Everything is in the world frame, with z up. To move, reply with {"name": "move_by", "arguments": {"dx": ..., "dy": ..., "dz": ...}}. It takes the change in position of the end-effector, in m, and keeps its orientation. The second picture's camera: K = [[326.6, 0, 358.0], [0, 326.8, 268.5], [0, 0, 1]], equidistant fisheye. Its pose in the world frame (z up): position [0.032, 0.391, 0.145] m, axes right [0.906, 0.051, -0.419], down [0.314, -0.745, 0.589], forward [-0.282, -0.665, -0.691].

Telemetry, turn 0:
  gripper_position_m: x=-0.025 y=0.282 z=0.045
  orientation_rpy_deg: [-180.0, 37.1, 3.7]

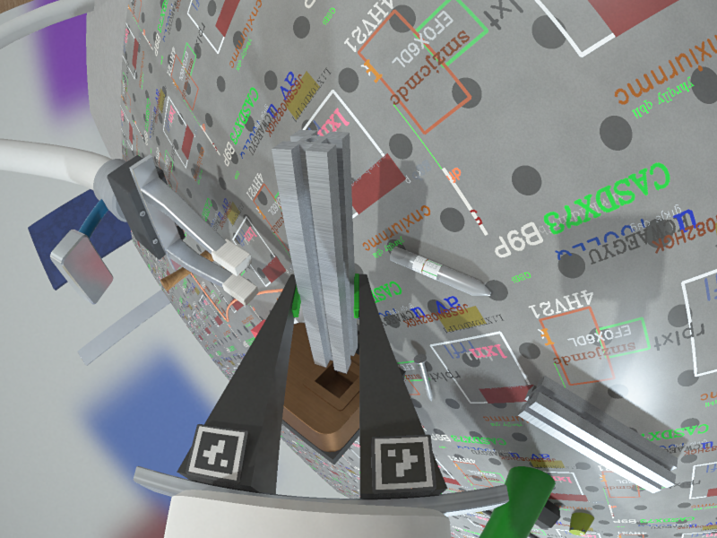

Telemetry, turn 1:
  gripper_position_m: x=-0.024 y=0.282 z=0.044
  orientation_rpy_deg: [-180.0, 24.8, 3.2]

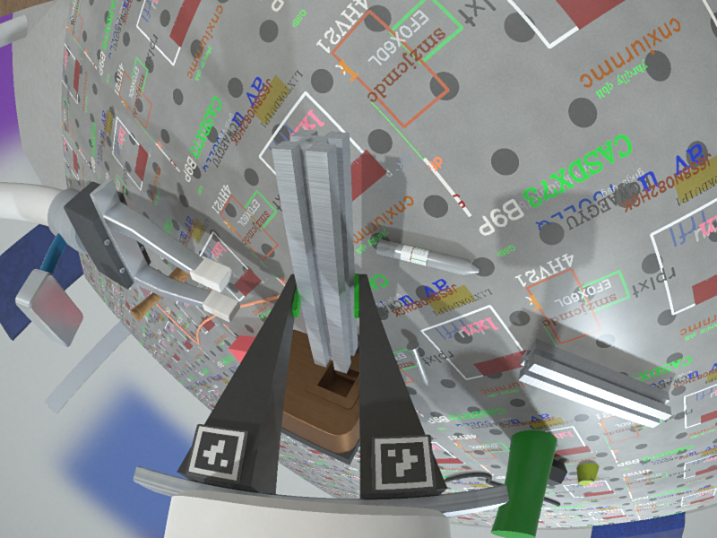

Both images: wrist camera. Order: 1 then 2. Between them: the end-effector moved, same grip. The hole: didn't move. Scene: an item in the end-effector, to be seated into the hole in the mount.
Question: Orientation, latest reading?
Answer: [-180.0, 24.8, 3.2]
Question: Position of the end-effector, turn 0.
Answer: x=-0.025 y=0.282 z=0.045
